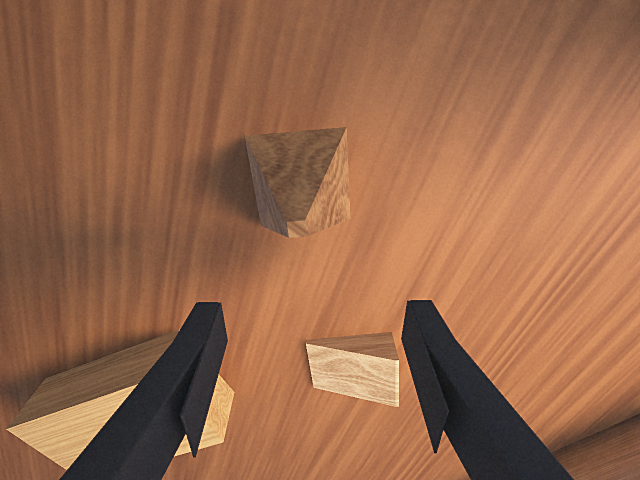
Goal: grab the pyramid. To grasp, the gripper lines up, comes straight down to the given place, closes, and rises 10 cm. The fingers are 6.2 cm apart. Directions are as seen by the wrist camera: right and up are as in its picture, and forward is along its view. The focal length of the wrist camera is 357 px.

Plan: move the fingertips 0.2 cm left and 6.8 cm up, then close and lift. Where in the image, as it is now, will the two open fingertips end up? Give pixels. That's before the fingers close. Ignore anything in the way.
[218, 123] and [397, 123]

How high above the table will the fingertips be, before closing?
2.8 cm

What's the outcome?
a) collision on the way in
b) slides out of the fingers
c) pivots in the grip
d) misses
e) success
d

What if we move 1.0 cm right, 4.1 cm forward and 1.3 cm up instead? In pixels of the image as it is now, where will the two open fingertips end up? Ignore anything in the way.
[269, 273] and [404, 272]

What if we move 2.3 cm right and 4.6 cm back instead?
[272, 371] and [558, 368]

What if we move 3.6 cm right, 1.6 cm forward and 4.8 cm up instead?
[328, 188] and [485, 188]

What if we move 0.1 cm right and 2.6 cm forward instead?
[244, 307] and [392, 306]

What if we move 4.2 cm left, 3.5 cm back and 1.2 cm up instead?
[16, 306] and [268, 304]

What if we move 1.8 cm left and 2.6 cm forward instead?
[198, 307] and [347, 306]

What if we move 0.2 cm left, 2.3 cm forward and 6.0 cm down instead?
[235, 455] and [386, 453]
